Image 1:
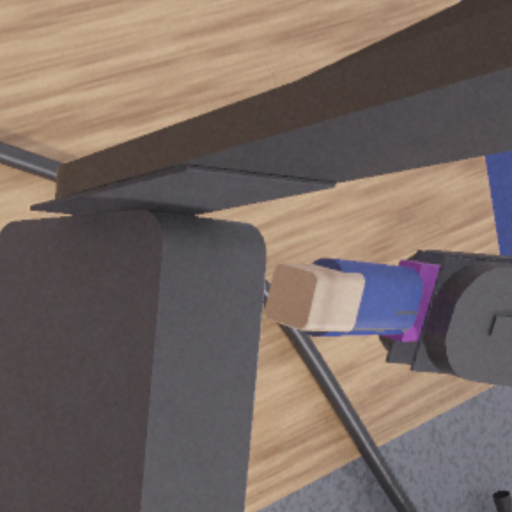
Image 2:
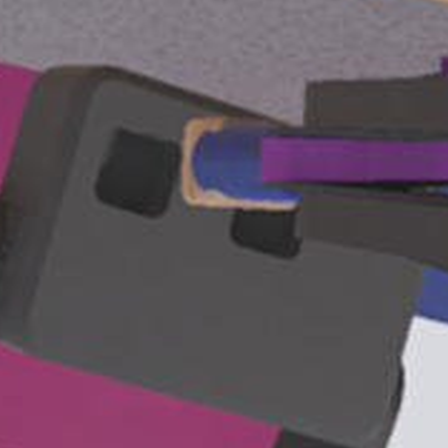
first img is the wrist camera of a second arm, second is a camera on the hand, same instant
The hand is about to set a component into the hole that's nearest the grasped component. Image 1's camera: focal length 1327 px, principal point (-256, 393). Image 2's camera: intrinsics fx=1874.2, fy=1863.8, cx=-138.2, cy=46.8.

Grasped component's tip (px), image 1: (290, 296)
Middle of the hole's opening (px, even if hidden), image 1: (142, 303)
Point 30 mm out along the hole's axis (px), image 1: (320, 320)
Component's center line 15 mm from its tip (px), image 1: (370, 299)
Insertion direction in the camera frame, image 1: [-0.92, -0.05, -0.38]
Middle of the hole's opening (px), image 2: (138, 172)
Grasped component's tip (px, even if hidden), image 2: (221, 163)
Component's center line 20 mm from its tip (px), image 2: (316, 163)
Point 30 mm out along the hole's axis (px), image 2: (265, 188)
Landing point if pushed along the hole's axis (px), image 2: (118, 152)
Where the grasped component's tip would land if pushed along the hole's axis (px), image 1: (137, 280)

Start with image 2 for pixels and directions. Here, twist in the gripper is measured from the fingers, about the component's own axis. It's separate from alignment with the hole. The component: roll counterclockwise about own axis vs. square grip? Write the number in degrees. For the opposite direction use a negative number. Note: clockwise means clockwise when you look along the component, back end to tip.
0.0

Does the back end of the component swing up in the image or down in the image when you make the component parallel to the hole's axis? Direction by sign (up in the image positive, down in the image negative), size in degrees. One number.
-2.4

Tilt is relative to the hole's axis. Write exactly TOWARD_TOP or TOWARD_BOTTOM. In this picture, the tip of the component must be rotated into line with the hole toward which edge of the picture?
TOWARD_TOP

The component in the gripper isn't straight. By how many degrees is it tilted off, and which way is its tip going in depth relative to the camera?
2.3°, tip away from the camera

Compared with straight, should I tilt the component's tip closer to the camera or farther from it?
Closer to the camera.

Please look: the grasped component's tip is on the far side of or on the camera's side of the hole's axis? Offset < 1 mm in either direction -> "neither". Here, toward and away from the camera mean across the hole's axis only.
Camera's side

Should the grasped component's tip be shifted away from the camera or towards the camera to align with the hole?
Away

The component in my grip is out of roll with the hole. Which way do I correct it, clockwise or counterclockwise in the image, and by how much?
Clockwise, by 12.8°.

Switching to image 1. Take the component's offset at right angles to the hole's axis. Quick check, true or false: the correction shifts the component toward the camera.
True

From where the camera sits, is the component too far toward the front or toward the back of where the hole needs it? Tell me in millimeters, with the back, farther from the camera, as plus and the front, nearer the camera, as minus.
+1.6 mm
